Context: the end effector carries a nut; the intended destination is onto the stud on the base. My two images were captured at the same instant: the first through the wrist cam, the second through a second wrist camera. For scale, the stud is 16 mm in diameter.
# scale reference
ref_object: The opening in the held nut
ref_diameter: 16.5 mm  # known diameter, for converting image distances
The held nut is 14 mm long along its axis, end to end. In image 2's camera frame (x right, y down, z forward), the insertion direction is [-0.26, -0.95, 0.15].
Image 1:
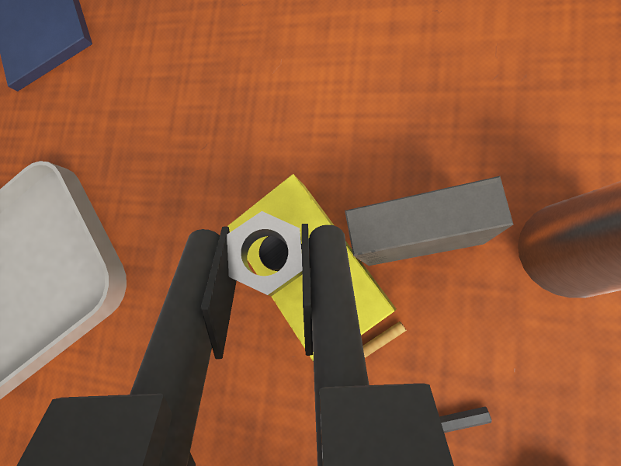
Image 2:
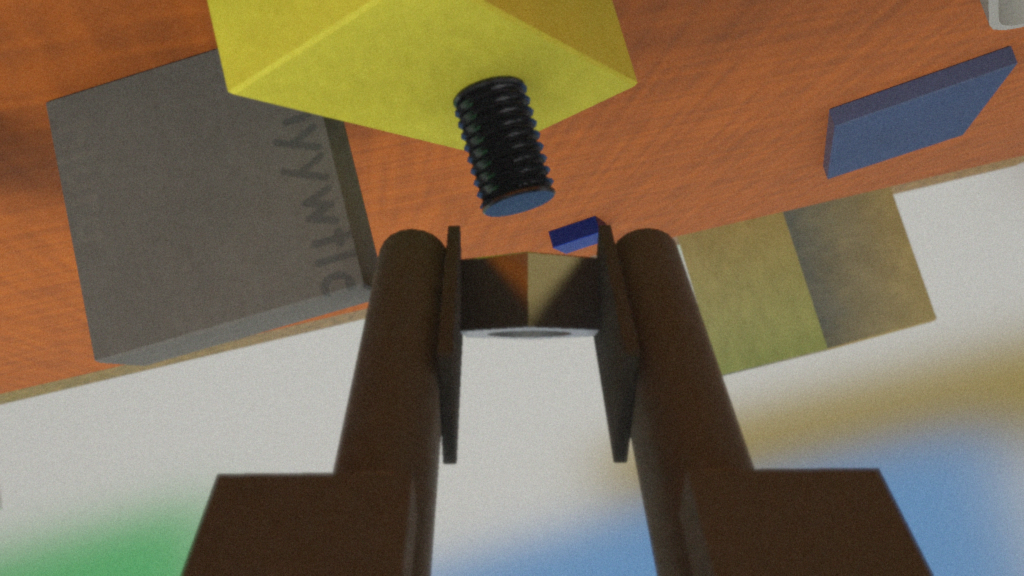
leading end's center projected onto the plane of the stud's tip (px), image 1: (279, 260)
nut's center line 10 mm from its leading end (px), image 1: (265, 253)
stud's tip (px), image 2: (519, 204)
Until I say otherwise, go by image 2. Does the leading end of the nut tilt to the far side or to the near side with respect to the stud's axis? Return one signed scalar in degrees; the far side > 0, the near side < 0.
0
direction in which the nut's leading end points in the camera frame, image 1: [0.00, 0.19, 0.98]
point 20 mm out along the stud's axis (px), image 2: (546, 299)
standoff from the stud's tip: 13 mm
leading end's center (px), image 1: (268, 257)
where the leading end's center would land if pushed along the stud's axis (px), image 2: (511, 201)
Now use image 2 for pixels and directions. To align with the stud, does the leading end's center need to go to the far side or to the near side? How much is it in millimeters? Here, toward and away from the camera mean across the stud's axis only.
4 mm to the far side
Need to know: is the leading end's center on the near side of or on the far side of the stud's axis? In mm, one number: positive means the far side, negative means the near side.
-4
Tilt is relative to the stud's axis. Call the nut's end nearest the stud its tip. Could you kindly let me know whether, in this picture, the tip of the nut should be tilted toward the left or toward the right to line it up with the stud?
The tip should be tilted toward the left.
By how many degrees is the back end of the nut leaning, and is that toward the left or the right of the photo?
15°, toward the left.
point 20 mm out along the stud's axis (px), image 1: (257, 246)
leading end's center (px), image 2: (529, 264)
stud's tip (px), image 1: (275, 251)
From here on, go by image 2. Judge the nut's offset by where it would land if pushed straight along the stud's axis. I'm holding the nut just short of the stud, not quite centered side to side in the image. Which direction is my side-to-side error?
Leftward.
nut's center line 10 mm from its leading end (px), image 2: (529, 315)
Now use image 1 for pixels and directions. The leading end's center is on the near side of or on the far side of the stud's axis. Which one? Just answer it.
near side
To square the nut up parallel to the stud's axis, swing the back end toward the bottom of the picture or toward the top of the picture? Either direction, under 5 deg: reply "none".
down
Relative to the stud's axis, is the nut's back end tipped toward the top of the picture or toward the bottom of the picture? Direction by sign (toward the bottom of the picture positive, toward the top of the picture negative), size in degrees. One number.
-6
